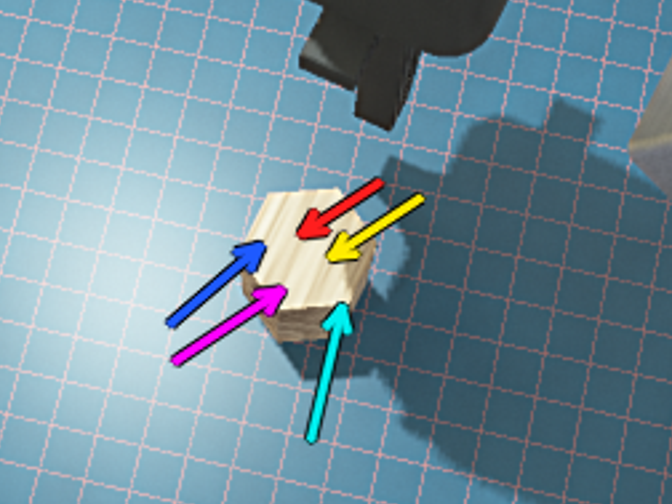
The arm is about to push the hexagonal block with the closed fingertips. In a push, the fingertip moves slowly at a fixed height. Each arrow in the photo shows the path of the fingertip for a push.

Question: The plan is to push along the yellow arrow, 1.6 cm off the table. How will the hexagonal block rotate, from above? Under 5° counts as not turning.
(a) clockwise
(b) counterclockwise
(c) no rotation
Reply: c
